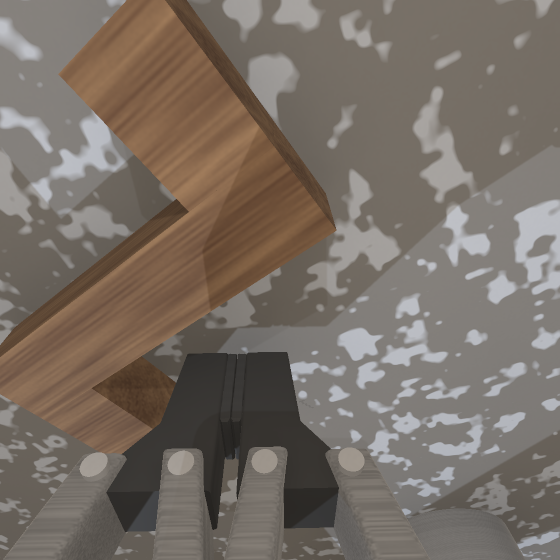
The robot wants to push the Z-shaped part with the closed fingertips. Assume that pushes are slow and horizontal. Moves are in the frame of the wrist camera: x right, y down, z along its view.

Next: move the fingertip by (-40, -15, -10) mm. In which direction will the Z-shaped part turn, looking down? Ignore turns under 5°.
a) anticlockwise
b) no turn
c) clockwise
c
